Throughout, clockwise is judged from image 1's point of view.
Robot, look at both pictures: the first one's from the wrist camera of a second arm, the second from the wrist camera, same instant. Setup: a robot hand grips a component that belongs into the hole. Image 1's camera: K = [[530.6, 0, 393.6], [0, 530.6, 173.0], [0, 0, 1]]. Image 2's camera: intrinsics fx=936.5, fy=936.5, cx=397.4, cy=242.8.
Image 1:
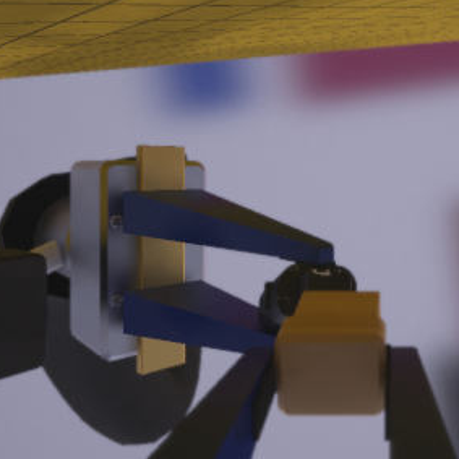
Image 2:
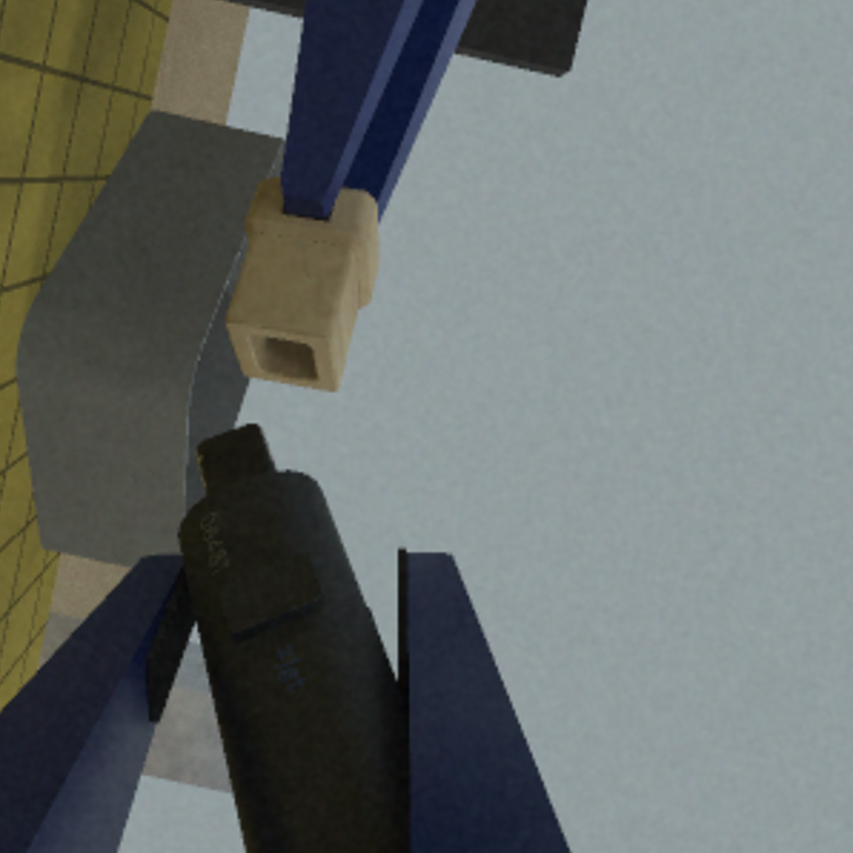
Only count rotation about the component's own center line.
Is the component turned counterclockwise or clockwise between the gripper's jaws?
clockwise
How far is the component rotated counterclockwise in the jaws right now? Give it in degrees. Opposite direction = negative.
-7.6
